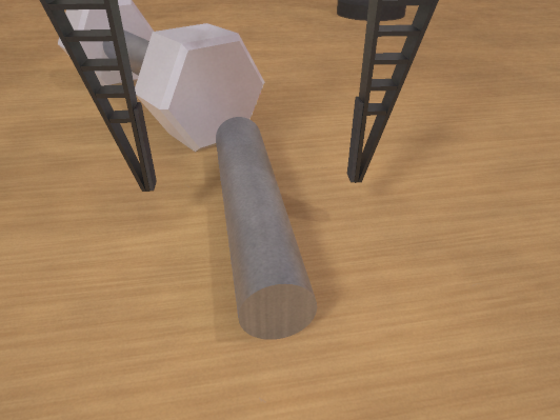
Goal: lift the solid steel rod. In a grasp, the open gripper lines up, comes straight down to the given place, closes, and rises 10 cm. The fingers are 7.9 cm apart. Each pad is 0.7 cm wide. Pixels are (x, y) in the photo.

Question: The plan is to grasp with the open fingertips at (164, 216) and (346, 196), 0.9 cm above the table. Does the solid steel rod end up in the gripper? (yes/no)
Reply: yes
